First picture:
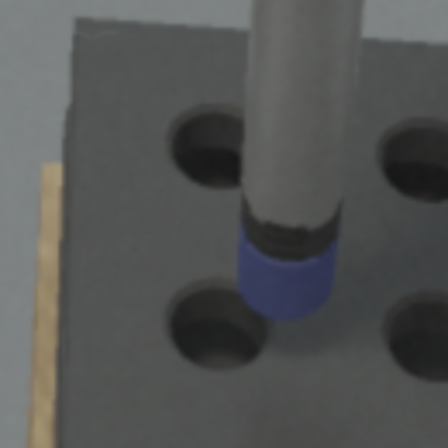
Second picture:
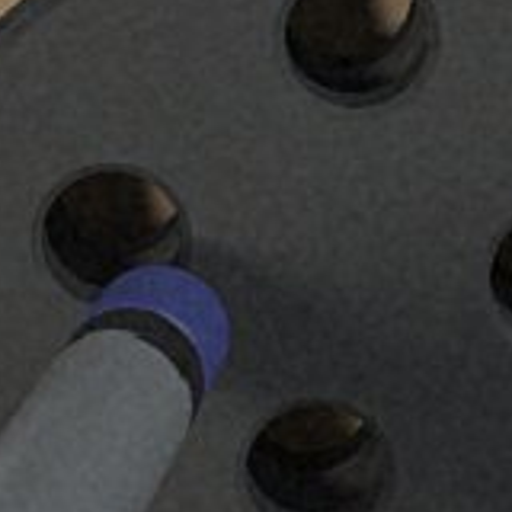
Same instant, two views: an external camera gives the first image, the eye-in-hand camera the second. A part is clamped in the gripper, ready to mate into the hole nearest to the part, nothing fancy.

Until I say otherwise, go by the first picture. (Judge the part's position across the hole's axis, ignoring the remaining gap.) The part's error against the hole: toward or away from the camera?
Away
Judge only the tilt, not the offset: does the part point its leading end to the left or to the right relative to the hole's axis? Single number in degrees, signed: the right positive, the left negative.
4
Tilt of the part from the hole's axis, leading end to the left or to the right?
right
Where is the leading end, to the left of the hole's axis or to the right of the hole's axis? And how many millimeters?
6.2 mm right
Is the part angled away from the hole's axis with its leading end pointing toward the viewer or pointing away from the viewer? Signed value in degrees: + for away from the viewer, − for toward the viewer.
7
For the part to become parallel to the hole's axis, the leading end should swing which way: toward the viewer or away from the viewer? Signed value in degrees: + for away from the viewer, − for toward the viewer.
-7
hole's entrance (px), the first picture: [219, 325]
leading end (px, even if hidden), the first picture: [285, 281]
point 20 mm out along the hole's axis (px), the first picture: [238, 225]
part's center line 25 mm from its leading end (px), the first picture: [294, 168]
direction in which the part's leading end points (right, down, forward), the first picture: [-0.06, 0.42, 0.91]
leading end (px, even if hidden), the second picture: [161, 330]
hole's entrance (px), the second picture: [111, 242]
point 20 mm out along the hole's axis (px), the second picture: [101, 302]
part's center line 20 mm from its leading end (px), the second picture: [118, 399]
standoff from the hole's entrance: 9.5 mm
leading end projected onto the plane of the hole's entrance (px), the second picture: [163, 300]
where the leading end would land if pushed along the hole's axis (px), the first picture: [274, 327]
